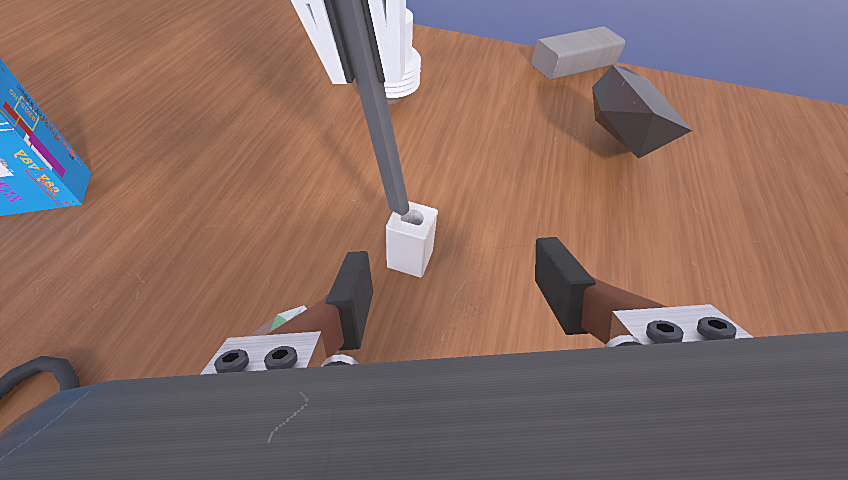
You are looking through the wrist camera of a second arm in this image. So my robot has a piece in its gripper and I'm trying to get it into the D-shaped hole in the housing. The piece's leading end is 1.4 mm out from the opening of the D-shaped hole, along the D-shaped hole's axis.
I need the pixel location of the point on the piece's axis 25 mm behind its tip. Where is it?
[387, 157]

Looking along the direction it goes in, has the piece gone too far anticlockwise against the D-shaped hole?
No

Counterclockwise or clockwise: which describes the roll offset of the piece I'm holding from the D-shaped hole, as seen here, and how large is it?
Clockwise, 21°.

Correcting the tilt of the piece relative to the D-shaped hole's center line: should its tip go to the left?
yes

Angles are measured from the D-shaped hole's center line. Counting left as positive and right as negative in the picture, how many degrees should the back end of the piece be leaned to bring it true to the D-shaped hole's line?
-10°

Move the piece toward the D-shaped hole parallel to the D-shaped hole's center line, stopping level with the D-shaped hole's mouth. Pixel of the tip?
[399, 211]

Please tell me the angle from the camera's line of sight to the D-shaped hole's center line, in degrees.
41

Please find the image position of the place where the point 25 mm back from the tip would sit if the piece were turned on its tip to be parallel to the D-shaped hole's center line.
[400, 158]

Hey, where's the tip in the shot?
[399, 209]

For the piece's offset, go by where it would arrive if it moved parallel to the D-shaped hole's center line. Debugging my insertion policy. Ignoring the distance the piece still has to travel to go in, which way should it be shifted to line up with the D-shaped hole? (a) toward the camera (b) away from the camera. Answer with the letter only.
a

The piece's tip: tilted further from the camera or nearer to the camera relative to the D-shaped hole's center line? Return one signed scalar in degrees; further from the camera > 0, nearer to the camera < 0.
-2

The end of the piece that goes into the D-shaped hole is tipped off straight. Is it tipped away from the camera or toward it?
toward

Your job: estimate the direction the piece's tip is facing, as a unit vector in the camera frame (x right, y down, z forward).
[0.12, 0.64, 0.76]

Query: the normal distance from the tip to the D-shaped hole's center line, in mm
5.9
